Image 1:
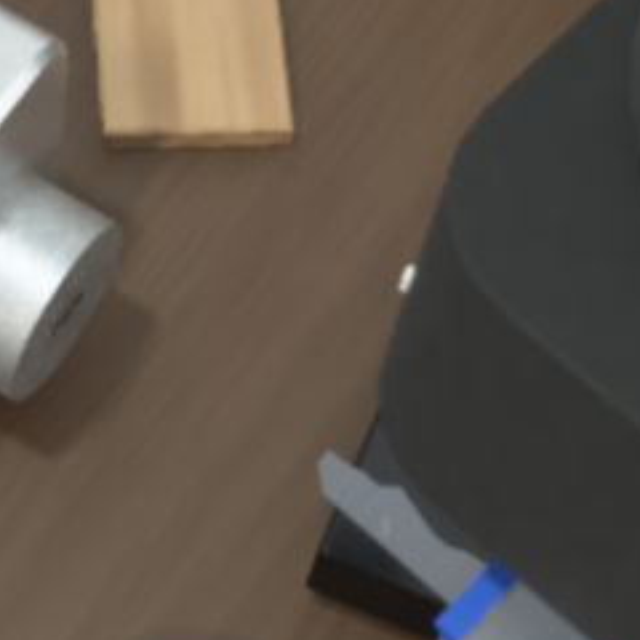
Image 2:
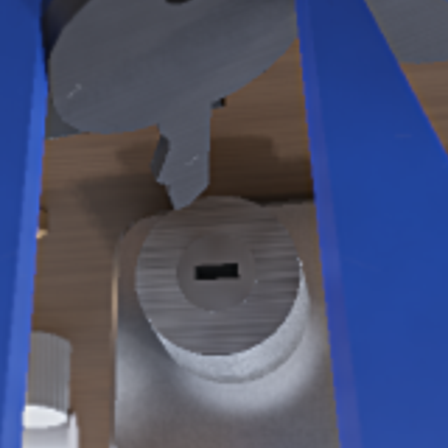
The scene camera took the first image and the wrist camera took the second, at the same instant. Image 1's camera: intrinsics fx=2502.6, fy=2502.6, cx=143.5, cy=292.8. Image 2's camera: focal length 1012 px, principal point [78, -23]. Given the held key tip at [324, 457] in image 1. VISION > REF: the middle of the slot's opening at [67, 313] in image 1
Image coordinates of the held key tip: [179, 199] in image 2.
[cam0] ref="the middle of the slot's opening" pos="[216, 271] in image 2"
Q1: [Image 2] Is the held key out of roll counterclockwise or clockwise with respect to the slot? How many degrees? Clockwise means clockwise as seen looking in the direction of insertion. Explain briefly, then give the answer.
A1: Across its tip, its midline runs from [171, 202] to [186, 196]
Matched to the slot, that would run from [171, 199] to [187, 199]
So it's rolled about 24° counterclockwise
So: 24 deg counterclockwise
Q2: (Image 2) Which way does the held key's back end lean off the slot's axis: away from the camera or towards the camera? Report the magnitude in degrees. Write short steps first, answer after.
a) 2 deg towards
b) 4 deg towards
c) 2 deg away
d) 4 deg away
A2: Tip at [179, 199]
30 mm back along its center line: [178, 72]
If it were straight, that would be at [123, 75]
The difference has a component of 16.3 px towards the camera
At about 7.95 px/mm, that's 16.3 / 7.95 = 2.1 mm
Its back end leans asin(2.1 / 30) = 4° that way, so its tip points away from the camera
So: b
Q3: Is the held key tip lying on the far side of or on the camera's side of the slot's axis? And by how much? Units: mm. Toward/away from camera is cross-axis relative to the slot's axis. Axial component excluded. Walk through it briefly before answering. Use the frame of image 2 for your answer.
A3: Image 2: tip at [179, 199], slot at [216, 271]
Image 1: tip at [324, 457], slot at [67, 313]
Let g be the gap along the axis, d the offset away from image 2's camera, and s the offset to the right in image 2
s ≈ -0.7 mm
In image 2 it looks 9.8 mm out along the axis: 0.4 g + 0.92 d = 9.8
In image 1 it looks 36.5 mm out along the axis: 0.98 g + 0.22 d - 0.01 s = 36.5
Solving: g = 38.6 mm, d = -6.1 mm
So: 6.1 mm to the camera's side
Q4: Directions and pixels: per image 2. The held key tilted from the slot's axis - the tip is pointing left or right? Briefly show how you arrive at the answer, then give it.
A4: Tip at [179, 199]
30 mm back along its center line: [178, 72]
If it were straight, that would be at [123, 75]
The difference has a component of 50.9 px right
At about 9.58 px/mm, that's 50.9 / 9.58 = 5.3 mm
Its back end leans asin(5.3 / 30) = 10° that way, so its tip points left
So: left
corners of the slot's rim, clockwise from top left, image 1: [83, 288], [82, 297], [52, 337], [52, 329]
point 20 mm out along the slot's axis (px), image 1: [198, 391]
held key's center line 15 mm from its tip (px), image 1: [416, 537]
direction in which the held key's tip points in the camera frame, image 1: [-0.73, -0.63, 0.27]
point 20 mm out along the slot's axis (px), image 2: [193, 219]
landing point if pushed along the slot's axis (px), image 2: [227, 307]
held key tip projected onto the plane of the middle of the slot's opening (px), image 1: [63, 300]
